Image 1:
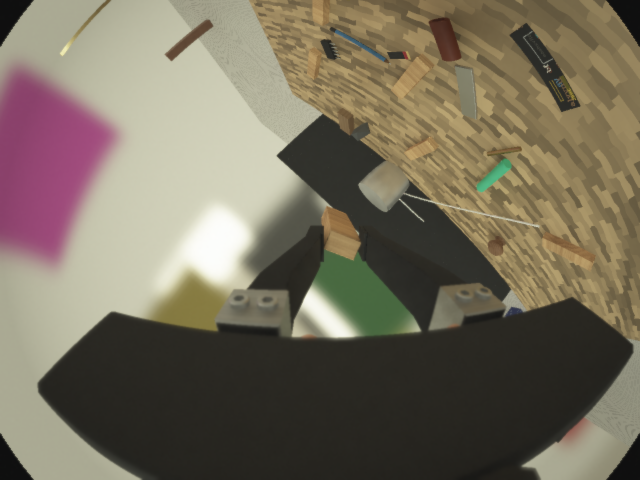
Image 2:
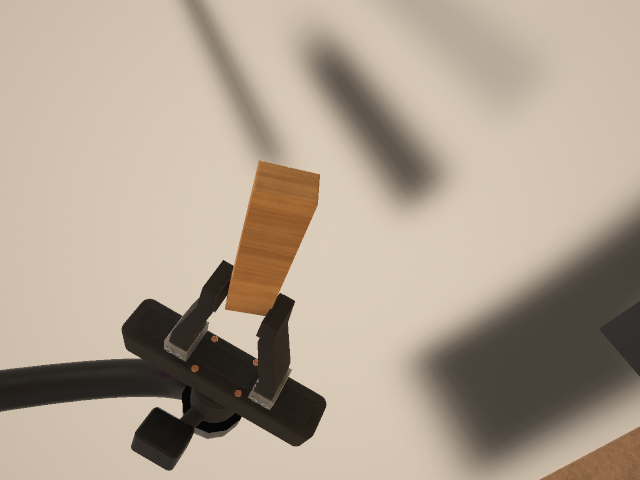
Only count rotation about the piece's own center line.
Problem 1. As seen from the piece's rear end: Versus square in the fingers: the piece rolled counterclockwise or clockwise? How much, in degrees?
clockwise, 22°
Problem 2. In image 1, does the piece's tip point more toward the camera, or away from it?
away
